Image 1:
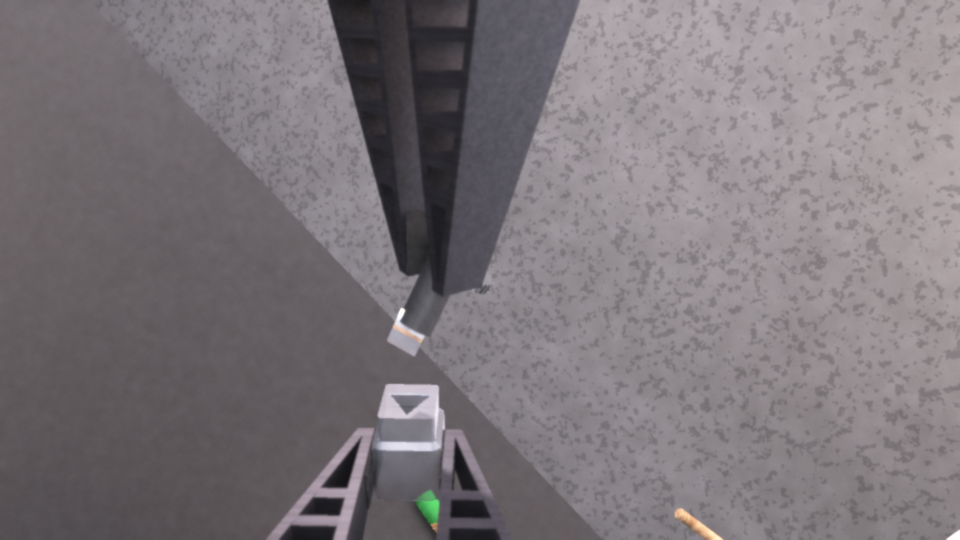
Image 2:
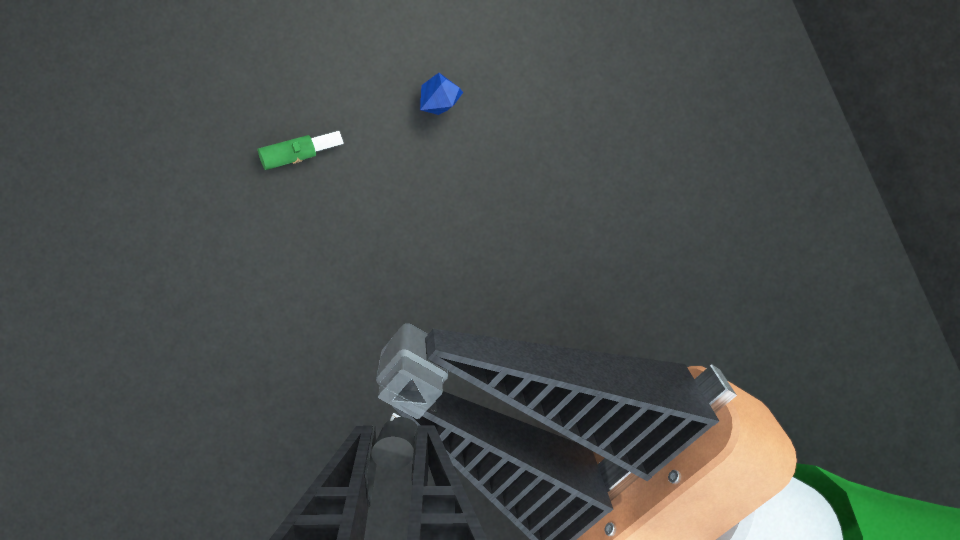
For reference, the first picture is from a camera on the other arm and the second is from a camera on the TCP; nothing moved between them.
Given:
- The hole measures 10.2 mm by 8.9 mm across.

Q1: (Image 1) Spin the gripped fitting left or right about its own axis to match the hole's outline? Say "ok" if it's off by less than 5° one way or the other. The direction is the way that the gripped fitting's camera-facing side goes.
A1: Left

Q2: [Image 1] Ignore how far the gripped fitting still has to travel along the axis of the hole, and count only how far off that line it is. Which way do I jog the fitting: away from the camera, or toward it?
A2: toward

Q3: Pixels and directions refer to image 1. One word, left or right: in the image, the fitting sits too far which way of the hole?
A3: left

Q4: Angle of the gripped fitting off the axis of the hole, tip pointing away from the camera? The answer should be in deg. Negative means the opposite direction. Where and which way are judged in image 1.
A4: -15

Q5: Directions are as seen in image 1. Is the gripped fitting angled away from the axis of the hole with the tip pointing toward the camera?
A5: Yes

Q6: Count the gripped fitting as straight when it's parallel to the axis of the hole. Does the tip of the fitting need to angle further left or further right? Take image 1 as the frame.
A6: Further right

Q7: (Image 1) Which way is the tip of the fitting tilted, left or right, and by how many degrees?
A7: Left, 26 degrees
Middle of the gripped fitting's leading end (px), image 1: (404, 348)
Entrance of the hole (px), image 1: (409, 400)
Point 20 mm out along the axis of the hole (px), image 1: (407, 327)
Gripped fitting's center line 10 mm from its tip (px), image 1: (422, 311)
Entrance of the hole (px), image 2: (410, 394)
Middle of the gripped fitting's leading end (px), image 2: (401, 426)
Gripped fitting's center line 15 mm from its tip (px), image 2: (397, 439)
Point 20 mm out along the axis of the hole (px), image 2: (405, 441)
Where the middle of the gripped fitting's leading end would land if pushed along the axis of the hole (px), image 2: (405, 395)
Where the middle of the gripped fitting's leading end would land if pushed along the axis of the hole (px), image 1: (405, 398)

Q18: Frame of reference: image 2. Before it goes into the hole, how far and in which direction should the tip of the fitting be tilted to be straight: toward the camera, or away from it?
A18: 30° toward the camera
